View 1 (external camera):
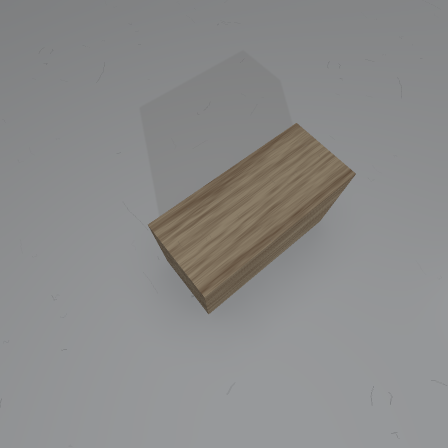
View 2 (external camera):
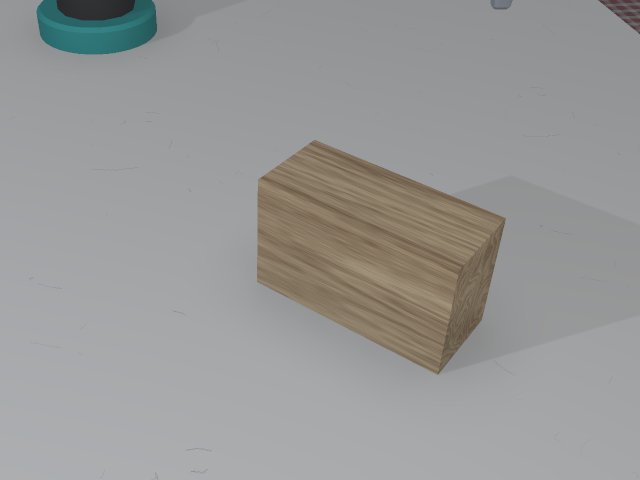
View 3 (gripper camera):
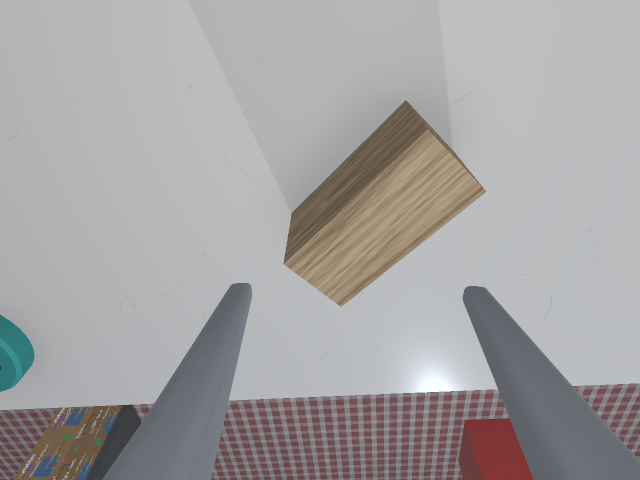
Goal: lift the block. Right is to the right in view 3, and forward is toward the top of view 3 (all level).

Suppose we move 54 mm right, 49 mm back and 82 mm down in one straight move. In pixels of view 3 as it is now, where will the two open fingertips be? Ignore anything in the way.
(386, 268) and (504, 270)

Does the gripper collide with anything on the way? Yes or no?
No

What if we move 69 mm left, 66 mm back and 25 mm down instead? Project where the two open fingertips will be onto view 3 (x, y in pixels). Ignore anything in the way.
(116, 372) and (258, 374)

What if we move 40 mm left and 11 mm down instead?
(132, 268) and (327, 271)

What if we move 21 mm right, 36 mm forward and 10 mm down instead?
(322, 160) and (555, 162)

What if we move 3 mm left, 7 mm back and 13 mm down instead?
(249, 281) and (438, 284)
